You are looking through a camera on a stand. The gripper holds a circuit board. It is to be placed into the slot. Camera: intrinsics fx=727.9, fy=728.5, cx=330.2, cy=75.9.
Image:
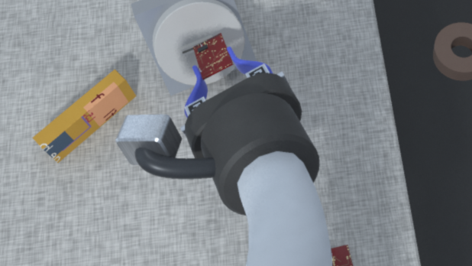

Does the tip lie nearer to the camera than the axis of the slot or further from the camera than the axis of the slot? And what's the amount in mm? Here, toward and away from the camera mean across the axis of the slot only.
6.0 mm nearer
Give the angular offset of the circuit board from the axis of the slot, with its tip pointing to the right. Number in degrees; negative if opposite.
+2
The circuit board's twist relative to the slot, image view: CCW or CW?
CCW
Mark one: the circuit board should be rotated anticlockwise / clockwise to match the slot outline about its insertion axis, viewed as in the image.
clockwise
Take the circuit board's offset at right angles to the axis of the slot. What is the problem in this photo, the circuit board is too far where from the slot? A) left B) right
B
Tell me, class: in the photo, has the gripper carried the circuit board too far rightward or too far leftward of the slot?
It has carried it too far rightward.
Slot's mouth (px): [197, 46]
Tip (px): [207, 40]
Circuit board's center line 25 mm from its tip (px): [211, 51]
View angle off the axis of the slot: 25 degrees
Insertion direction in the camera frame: [-0.32, -0.43, 0.85]
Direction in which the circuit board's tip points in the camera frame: [-0.28, -0.44, 0.86]
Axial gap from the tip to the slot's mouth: 8.3 mm
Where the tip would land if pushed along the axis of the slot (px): [205, 36]
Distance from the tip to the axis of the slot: 12.1 mm
